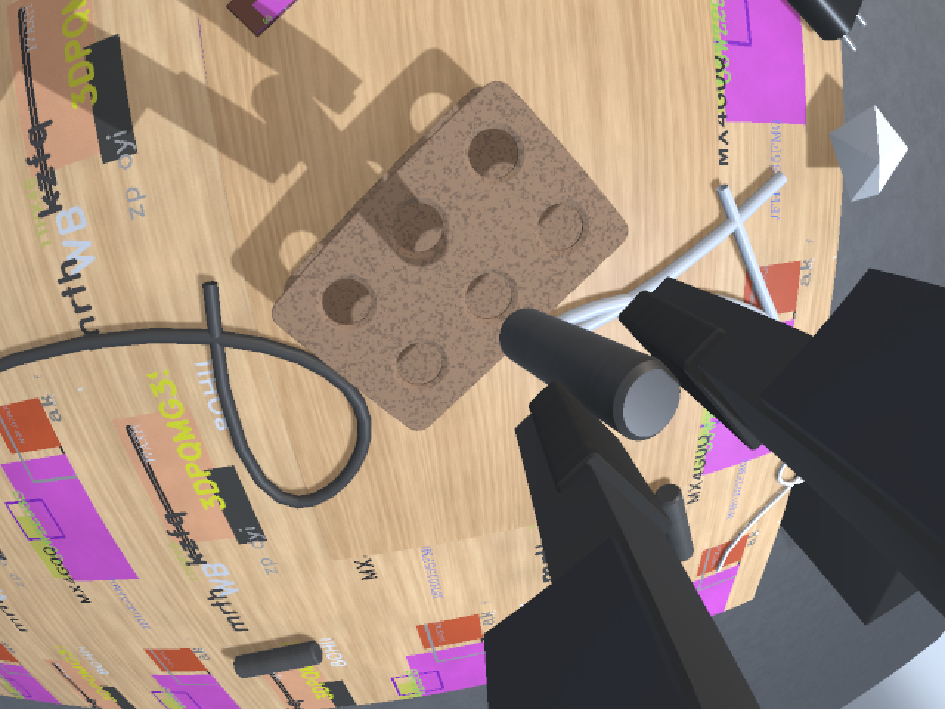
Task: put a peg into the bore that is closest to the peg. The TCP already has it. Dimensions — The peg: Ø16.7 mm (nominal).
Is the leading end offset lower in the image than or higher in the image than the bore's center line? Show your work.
Leading end at [523, 334], bore at [489, 297]
Gap along the axis ≈ 41.1 mm
Pushed straight in, it lands at [493, 292]
Its miss has a component of 4.3 px up in the image
Scale that way ≈ 2.58 px/mm
Offset = 4.3 / 2.58 = 1.7 mm
So: Higher

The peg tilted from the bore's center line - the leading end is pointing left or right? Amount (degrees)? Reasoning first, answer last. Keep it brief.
Leading end at [523, 334]
50 mm back along its center line: [616, 383]
If it were straight, that would be at [584, 422]
The difference has a component of 29.4 px right
At about 4.25 px/mm, that's 29.4 / 4.25 = 6.9 mm
Its tail end leans asin(6.9 / 50) = 8° that way, so its leading end points left
So: Left, 8°

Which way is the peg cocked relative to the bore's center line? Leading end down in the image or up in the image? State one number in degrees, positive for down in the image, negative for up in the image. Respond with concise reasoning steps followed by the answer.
Leading end at [523, 334]
50 mm back along its center line: [616, 383]
If it were straight, that would be at [584, 422]
The difference has a component of 33.1 px up in the image
At about 4.08 px/mm, that's 33.1 / 4.08 = 8.1 mm
Its tail end leans asin(8.1 / 50) = 9° that way, so its leading end points down in the image
So: +9
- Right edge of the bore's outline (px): [513, 296]
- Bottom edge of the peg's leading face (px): [524, 357]
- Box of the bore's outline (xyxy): [466, 274, 513, 319]
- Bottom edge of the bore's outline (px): [489, 319]
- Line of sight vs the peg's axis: 27°
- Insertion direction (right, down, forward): [-0.17, -0.41, 0.90]
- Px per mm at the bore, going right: 2.7
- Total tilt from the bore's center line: 12°
